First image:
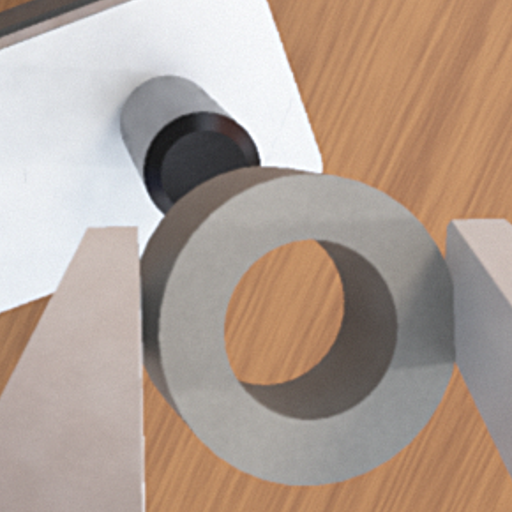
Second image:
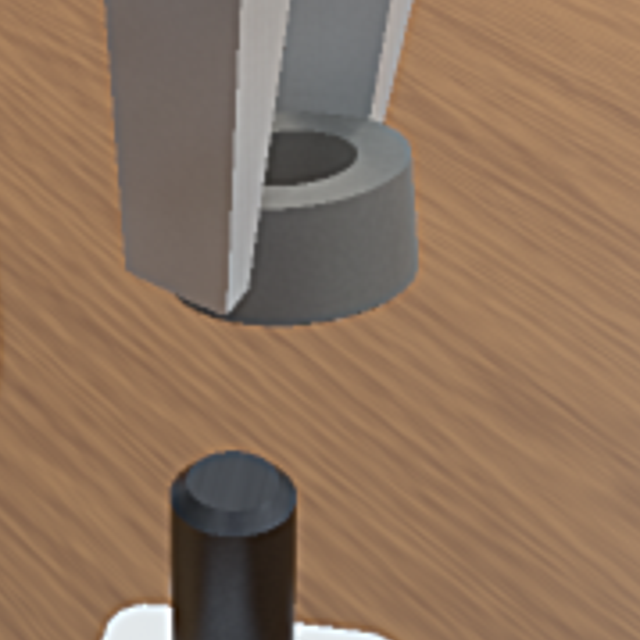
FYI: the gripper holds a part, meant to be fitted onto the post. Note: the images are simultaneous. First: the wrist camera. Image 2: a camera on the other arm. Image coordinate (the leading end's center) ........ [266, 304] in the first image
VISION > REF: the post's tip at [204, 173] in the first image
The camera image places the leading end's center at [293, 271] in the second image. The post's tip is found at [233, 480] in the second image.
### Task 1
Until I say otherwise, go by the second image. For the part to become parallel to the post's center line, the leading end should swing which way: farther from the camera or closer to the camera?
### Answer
Farther
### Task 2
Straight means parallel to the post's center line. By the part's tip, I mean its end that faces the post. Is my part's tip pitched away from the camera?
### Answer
No.
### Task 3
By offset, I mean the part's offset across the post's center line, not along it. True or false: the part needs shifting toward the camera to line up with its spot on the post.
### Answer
False
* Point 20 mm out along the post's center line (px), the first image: [234, 213]
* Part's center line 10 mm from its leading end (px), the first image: [299, 322]
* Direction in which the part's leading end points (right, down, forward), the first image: [-0.14, 0.01, 0.99]
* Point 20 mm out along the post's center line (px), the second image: [232, 335]
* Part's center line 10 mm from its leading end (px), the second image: [286, 186]
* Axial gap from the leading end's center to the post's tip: 29.7 mm
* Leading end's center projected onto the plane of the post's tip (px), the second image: [291, 491]
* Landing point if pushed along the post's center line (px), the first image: [217, 227]
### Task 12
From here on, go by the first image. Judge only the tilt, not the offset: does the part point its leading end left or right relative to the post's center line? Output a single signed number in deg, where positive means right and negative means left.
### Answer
-5
